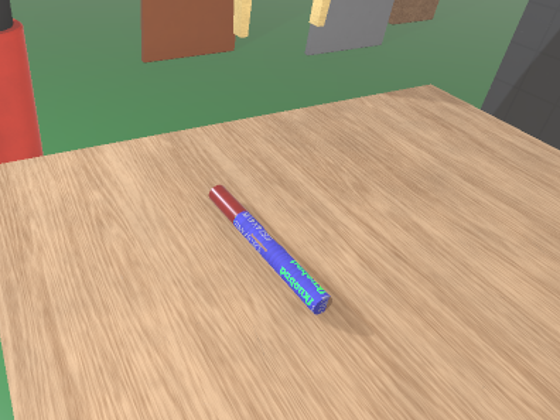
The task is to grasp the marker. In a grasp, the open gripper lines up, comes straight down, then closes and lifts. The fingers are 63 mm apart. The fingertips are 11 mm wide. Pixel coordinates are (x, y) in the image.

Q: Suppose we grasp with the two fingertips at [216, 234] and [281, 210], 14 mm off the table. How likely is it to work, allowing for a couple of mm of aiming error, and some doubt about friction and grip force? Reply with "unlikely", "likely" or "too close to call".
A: unlikely
